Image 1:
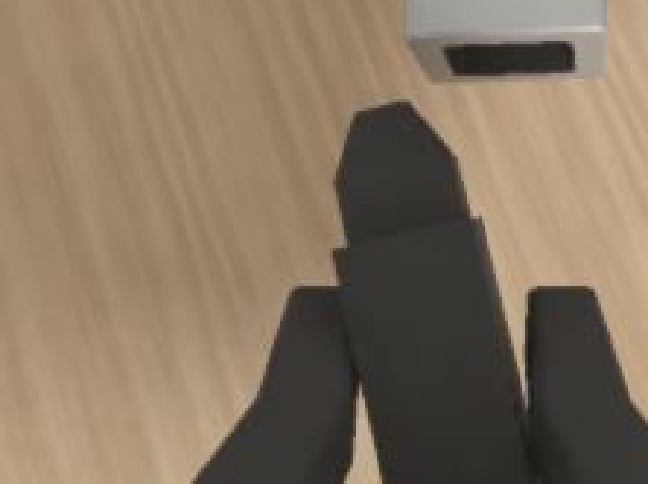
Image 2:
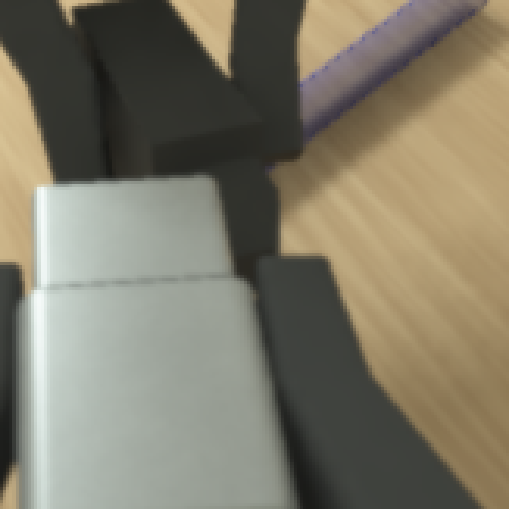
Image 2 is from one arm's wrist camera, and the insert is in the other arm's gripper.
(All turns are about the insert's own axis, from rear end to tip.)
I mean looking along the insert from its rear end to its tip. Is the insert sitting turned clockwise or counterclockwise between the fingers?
Counterclockwise
